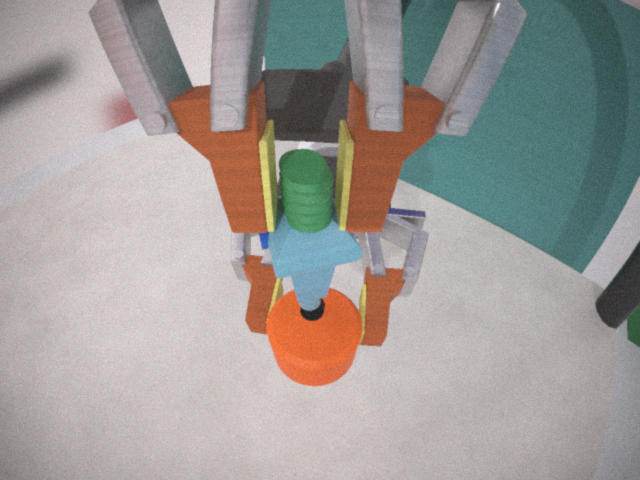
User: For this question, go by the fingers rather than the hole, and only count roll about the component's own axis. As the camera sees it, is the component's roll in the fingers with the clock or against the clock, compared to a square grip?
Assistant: against the clock
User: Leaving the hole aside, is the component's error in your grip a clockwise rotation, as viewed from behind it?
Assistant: No
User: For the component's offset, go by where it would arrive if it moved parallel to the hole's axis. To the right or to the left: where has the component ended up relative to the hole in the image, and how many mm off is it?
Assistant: To the left, 1 mm
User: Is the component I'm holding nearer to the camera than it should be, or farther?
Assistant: It's nearer than it should be.
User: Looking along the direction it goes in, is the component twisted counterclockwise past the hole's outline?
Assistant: Yes.
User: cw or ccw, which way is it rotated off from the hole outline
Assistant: ccw
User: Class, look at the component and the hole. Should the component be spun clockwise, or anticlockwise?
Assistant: clockwise
